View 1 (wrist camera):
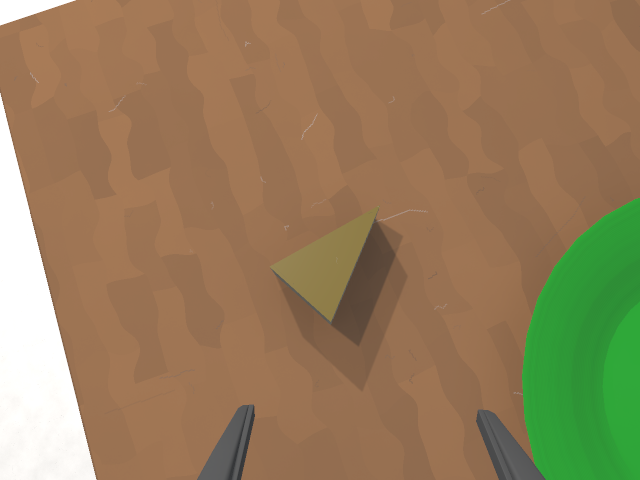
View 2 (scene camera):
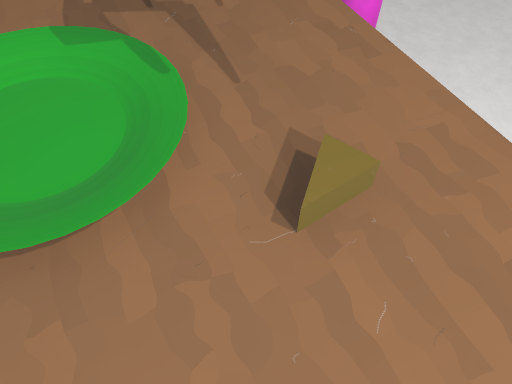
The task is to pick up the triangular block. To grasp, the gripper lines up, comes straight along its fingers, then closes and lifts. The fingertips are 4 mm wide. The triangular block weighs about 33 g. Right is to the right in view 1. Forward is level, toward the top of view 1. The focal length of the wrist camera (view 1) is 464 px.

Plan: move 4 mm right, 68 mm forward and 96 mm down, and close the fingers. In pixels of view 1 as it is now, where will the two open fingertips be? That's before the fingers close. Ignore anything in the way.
[295, 246] and [415, 248]

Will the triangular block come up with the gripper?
No.
